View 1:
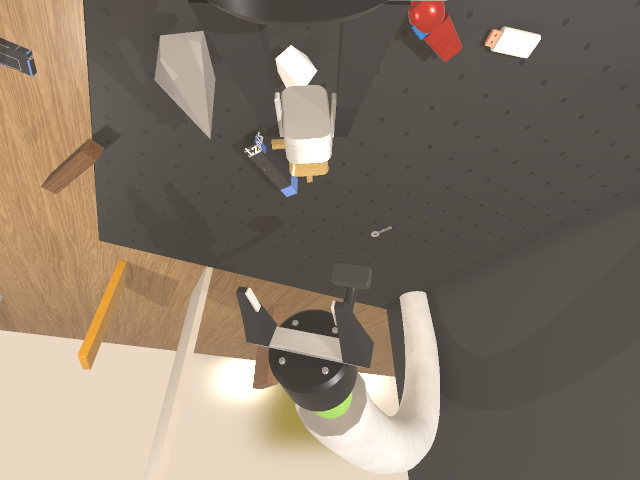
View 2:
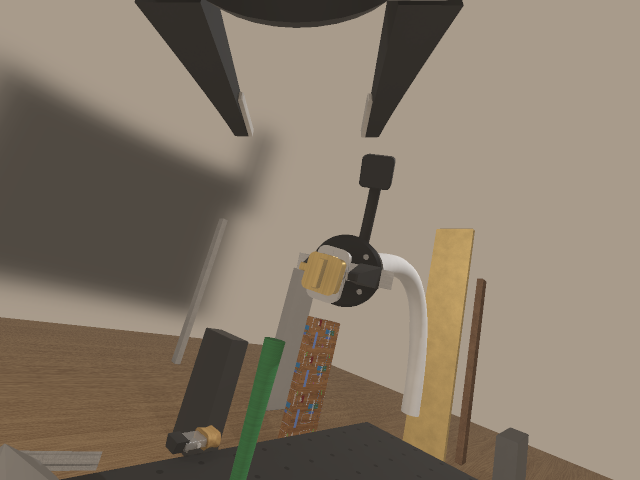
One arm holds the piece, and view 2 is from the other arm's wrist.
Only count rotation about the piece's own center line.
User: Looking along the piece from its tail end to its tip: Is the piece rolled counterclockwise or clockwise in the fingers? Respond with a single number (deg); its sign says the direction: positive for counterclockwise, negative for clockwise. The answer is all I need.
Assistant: 6
